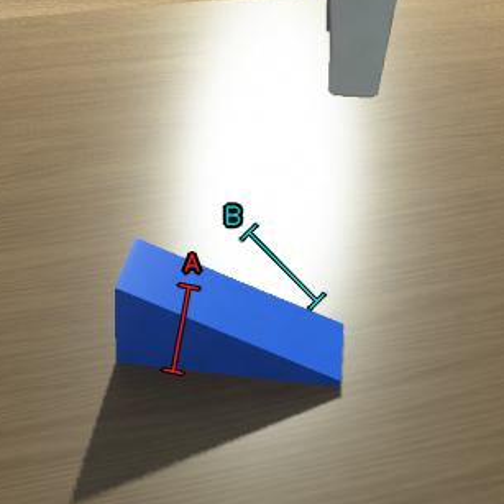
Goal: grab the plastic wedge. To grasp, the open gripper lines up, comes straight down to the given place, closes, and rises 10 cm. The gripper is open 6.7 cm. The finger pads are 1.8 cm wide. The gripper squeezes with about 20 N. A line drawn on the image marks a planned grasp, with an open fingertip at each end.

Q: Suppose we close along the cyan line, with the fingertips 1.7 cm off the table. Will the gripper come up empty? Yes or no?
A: Yes
